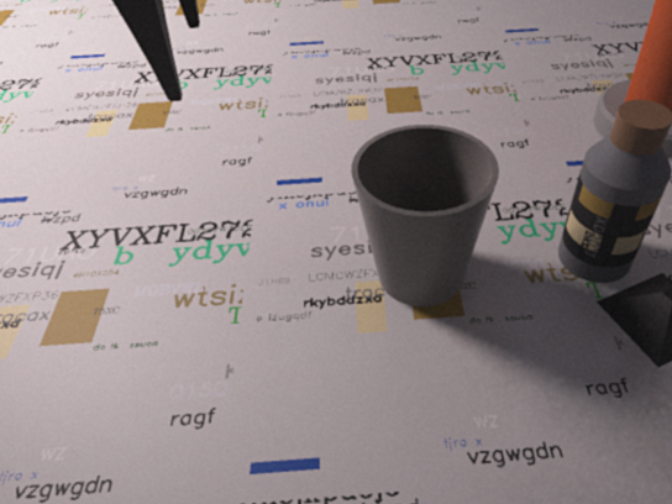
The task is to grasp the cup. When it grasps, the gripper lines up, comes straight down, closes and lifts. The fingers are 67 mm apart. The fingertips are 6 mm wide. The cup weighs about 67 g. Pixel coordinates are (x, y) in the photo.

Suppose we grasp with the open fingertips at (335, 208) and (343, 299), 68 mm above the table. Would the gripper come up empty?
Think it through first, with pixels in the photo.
Way in: clear.
Between the pads: nothing. They close 8 mm to the side of it.
Answer: Yes.
